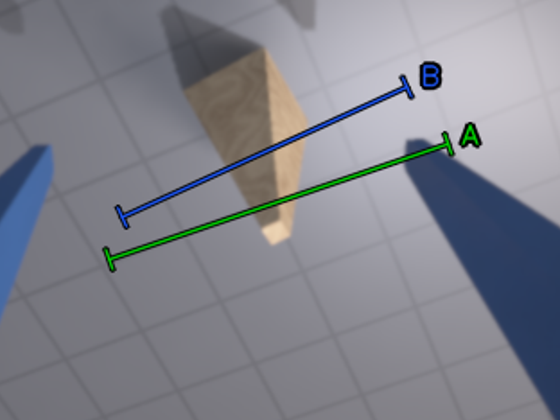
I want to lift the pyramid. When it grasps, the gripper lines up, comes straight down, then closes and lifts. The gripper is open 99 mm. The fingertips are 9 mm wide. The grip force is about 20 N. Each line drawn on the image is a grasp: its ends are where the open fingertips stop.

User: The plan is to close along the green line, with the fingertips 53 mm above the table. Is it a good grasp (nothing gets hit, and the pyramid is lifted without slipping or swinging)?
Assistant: Yes.
